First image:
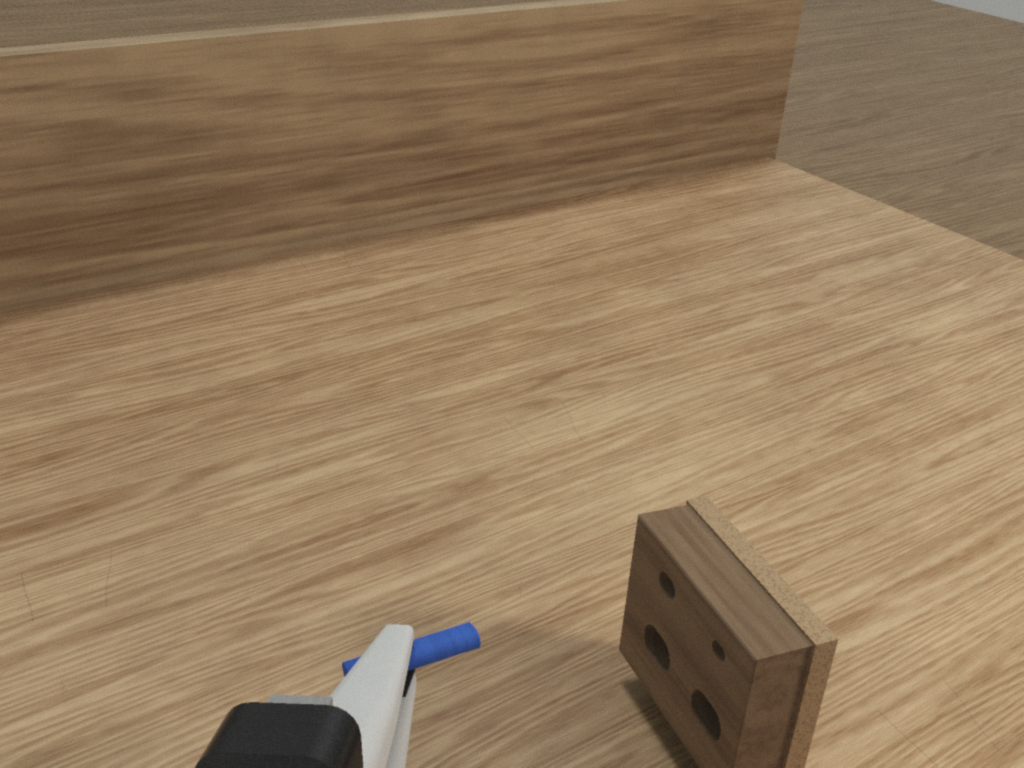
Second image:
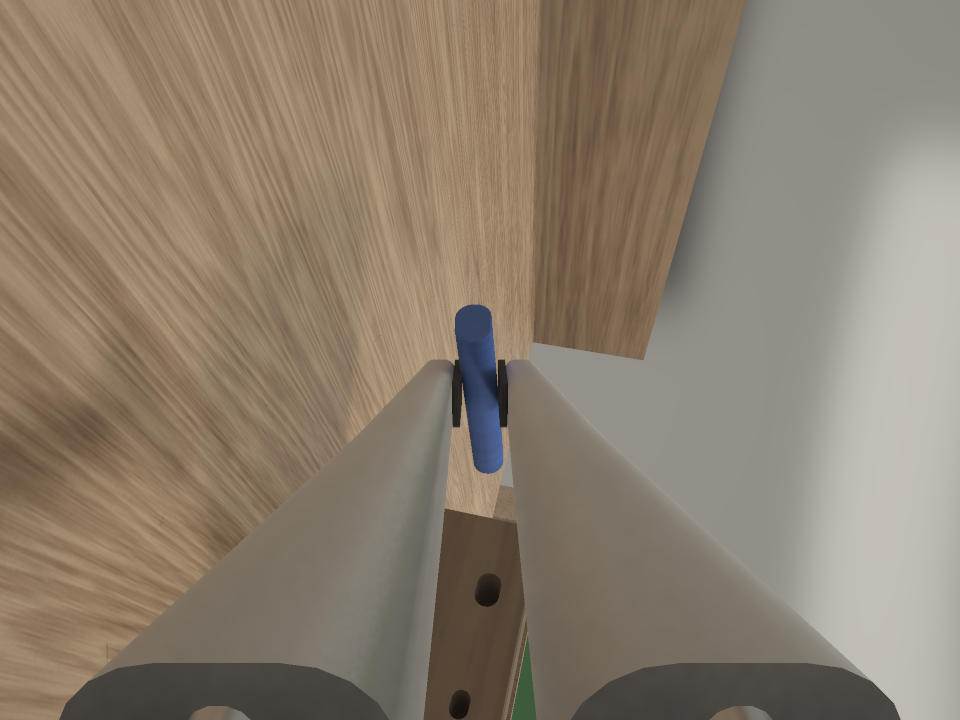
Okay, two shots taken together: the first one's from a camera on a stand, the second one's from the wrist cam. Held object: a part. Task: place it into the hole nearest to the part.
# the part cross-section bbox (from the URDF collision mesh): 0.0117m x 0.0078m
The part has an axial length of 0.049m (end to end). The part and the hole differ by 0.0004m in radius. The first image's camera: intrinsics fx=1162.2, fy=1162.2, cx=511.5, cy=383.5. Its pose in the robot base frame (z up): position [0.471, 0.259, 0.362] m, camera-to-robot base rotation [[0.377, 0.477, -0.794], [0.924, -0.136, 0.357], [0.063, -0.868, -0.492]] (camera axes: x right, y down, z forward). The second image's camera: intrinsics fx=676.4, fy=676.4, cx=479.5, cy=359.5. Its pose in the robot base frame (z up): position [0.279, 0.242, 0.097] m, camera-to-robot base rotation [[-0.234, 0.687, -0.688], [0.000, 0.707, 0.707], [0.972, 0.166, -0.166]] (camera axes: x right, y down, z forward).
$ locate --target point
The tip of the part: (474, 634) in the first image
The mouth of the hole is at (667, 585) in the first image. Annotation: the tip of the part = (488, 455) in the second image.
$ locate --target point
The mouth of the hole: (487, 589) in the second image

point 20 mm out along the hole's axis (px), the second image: (488, 561)
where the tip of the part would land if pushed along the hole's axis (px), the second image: (486, 597)
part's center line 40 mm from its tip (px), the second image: (476, 350)
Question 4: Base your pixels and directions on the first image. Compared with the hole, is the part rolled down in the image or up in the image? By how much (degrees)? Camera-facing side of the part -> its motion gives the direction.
up, 13.6°
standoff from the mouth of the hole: 0.0816 m
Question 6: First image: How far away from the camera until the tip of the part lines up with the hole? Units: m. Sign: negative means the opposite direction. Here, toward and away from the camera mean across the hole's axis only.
0.0023
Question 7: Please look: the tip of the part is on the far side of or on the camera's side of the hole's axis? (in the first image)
camera's side
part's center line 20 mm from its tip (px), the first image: (423, 651)
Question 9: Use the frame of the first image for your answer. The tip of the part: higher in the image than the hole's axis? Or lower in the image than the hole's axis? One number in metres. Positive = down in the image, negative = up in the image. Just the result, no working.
0.0020
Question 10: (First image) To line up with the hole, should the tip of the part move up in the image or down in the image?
up
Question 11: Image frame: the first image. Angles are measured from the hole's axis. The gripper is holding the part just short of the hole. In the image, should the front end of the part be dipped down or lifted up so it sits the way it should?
down
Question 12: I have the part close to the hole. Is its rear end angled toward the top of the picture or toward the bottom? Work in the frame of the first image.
Bottom
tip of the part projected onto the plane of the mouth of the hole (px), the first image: (670, 590)
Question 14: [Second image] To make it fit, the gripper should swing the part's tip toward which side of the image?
Left
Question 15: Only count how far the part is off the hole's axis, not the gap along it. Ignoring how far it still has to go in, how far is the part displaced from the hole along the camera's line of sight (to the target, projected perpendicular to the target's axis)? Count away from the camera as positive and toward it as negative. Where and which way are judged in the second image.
-3.0 mm
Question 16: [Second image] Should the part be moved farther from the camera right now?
Yes
